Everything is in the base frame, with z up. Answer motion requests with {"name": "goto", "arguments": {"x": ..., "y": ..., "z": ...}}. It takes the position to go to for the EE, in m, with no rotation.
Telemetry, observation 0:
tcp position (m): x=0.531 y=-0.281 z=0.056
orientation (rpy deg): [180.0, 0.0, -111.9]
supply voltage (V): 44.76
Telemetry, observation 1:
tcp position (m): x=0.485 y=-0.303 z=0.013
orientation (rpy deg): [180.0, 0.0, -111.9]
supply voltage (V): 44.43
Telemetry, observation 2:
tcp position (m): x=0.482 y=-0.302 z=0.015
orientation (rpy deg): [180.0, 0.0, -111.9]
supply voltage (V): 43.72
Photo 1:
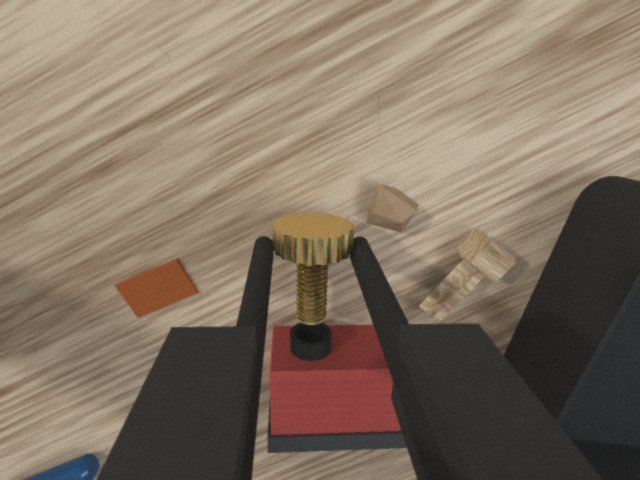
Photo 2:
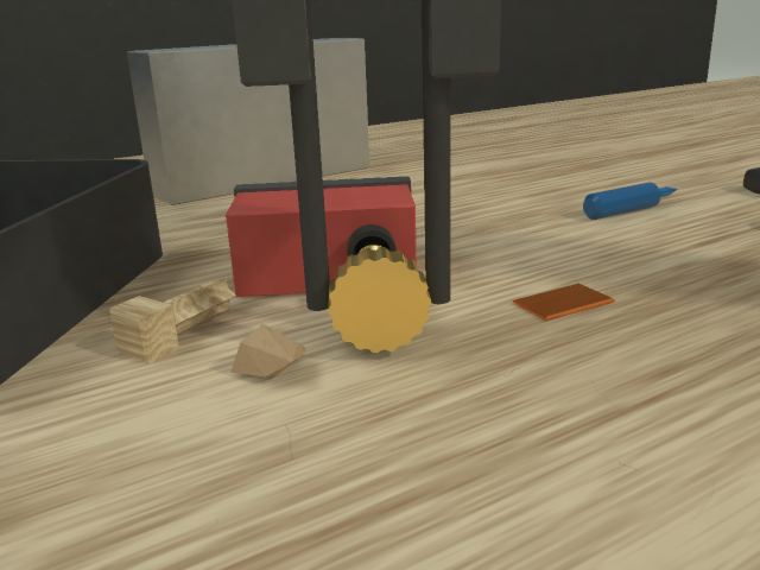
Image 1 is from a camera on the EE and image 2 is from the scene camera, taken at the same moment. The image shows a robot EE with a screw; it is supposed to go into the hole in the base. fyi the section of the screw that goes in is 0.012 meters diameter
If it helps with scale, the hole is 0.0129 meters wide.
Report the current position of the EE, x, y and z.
x=0.482 y=-0.302 z=0.015
